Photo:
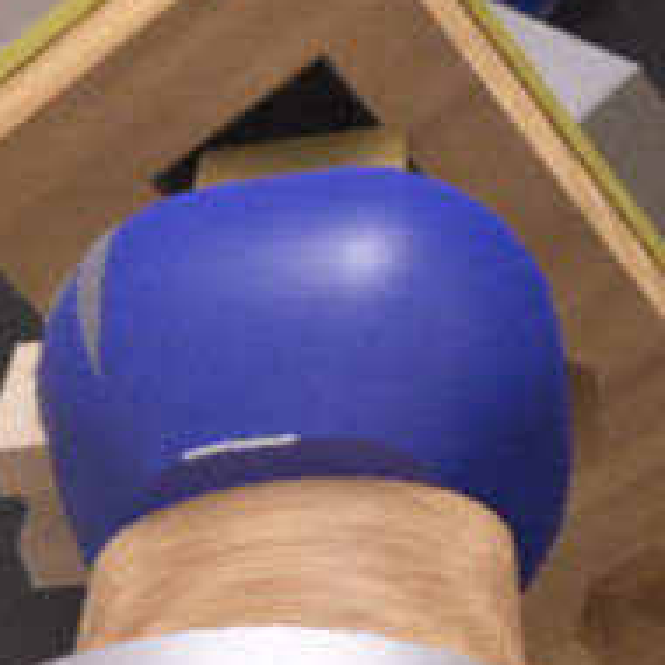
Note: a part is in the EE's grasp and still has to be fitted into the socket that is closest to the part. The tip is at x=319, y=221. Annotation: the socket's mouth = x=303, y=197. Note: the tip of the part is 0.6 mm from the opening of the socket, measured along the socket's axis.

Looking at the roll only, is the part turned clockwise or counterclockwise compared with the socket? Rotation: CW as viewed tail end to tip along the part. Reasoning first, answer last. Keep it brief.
Across its tip, its midline runs from x=228, y=233 to x=411, y=209
Matched to the socket, that would run from x=247, y=269 to x=394, y=171
So it's rolled about 28° clockwise
Answer: clockwise

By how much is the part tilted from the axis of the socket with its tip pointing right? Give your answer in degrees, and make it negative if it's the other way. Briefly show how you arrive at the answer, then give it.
Tip at x=319, y=221
30 mm back along its center line: x=306, y=447
If it were straight, that would be at x=324, y=439
The difference has a component of 17.8 px left
At about 15.34 px/mm, that's 17.8 / 15.34 = 1.2 mm
Its tail end leans asin(1.2 / 30) = 2° that way, so its tip points right
Answer: 2

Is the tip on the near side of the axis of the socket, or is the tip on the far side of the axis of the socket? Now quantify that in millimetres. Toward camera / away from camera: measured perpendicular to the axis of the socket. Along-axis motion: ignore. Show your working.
Tip at x=319, y=221, socket at x=303, y=197
Gap along the axis ≈ 0.6 mm
Pushed straight in, it lands at x=319, y=218
Its miss has a component of 20.4 px to the far side
Scale that way ≈ 11.07 px/mm
Offset = 20.4 / 11.07 = 1.8 mm
Answer: far side, 1.8 mm

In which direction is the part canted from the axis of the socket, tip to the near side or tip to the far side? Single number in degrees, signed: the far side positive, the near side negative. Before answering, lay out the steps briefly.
If it were straight, the part would be seen about 28° from end-on
It's seen about 29° from end-on
Its tail end leans 29 - 28 = 1° to the far side, so its tip points to the near side
Answer: -1

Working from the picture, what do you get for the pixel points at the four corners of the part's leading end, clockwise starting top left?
x=209, y=151, x=398, y=124, x=423, y=288, x=245, y=310

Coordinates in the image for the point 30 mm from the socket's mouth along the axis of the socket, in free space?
x=304, y=411
